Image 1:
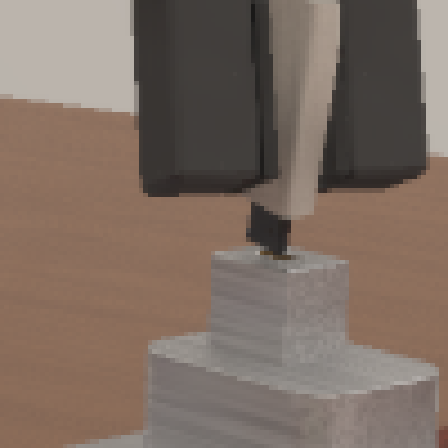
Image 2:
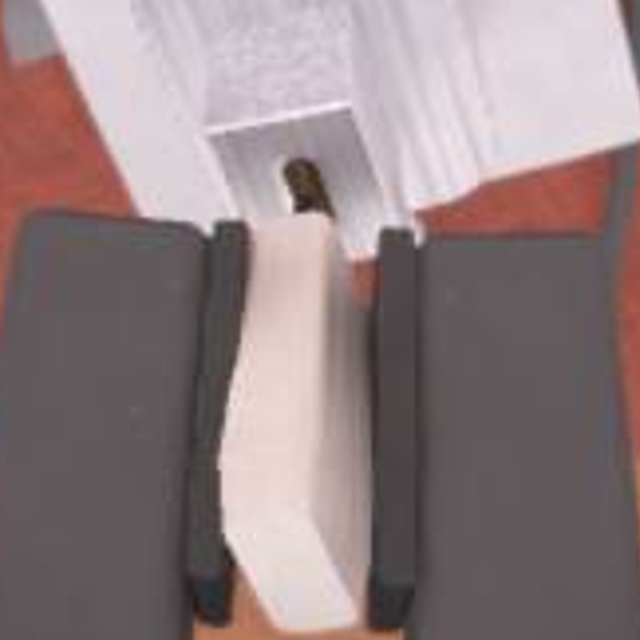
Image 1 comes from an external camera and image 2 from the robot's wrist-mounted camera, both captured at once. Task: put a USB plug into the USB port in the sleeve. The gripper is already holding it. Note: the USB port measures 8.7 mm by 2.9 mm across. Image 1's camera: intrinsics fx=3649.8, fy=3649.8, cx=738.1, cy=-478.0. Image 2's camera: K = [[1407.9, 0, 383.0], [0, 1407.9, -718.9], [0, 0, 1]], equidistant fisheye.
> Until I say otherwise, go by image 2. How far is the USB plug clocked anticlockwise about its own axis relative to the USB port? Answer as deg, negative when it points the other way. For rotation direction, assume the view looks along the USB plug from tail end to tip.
1

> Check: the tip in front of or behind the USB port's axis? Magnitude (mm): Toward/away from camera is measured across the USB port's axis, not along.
3.5 mm behind

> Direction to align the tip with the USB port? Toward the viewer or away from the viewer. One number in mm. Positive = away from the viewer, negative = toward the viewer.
-3.5

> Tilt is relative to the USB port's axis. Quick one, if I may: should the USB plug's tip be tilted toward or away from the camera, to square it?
Toward

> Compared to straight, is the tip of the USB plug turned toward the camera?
No

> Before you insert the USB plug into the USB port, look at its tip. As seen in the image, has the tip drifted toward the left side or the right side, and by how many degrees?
The right side, 3 degrees

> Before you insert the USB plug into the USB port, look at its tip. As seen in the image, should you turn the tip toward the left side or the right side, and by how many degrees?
The left side, 3 degrees

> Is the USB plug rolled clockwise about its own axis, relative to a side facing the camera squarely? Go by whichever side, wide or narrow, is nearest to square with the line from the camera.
No

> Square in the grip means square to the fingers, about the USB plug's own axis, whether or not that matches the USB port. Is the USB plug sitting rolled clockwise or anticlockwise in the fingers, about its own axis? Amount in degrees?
19 degrees anticlockwise
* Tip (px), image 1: [266, 246]
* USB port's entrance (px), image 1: [279, 256]
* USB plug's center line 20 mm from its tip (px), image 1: [286, 120]
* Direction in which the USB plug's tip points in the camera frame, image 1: [-0.17, 0.98, 0.12]
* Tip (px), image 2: [319, 232]
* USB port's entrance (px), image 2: [309, 195]
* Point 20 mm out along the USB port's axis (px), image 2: [313, 374]
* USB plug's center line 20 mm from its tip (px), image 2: [307, 379]
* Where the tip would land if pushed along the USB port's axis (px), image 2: [319, 225]
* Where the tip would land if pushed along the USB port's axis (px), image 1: [266, 252]
